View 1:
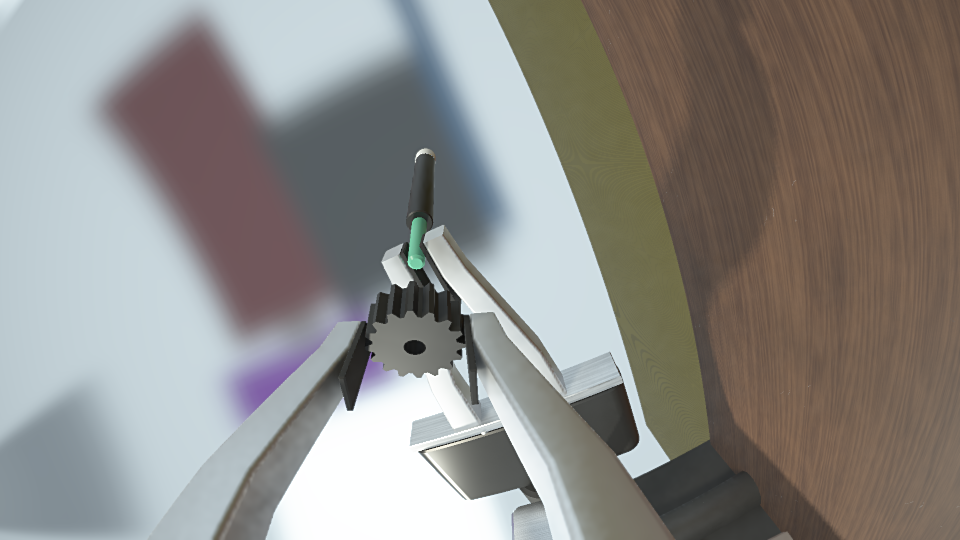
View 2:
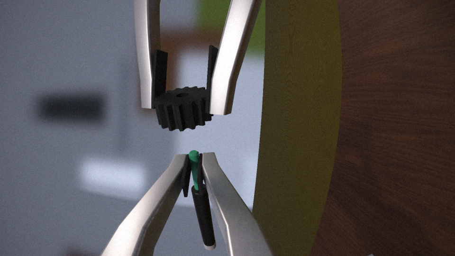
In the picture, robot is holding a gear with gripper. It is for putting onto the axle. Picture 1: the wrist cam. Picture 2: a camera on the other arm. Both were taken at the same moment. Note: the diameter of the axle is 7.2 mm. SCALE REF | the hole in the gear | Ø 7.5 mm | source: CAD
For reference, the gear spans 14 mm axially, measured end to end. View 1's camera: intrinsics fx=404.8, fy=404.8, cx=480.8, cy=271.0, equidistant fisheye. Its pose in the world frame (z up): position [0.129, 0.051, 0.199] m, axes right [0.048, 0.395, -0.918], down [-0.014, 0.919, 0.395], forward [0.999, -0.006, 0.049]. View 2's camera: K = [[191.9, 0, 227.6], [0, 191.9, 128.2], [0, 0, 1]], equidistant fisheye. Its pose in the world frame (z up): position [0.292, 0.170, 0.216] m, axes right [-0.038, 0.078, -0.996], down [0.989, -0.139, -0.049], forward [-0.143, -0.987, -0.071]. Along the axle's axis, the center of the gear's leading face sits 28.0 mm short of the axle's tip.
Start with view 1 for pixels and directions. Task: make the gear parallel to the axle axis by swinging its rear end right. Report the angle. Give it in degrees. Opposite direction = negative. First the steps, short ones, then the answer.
Leading end at (416, 317)
10 mm back along its center line: (415, 337)
If it were straight, that would be at (415, 336)
The difference has a component of 0.0 px right
At about 2.94 px/mm, that's 0.0 / 2.94 = 0.0 mm
Its rear end leans asin(0.0 / 10) = 0° that way
Answer: 0

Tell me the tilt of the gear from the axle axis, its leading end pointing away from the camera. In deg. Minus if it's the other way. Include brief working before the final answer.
If it were straight, the gear would be seen about 42° from end-on
It's seen about 44° from end-on
Its rear end leans 44 - 42 = 2° farther from the camera, so its leading end points closer to the camera
Answer: -2

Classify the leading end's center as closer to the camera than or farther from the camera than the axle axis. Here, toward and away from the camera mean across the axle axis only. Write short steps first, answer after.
View 1: leading end at (416, 317), axle at (416, 263)
View 2: leading end at (185, 117), axle at (193, 152)
Let g be the gap along the axis, d the offset away from view 1's camera, and s the offset to the right in view 1
s ≈ 1.2 mm
In view 1 it looks 19.2 mm out along the axis: 0.56 g + 0.83 d - 0.01 s = 19.2
In view 2 it looks 21.3 mm out along the axis: 0.84 g - 0.42 d - 0.35 s = 21.3
Solving: g = 28.0 mm, d = 4.3 mm
Answer: farther
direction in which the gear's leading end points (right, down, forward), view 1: [-0.08, -0.61, 0.78]
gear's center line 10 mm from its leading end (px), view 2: (183, 102)
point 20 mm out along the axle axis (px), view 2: (189, 126)
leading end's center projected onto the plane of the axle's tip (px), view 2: (191, 155)
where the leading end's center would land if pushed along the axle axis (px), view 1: (418, 272)
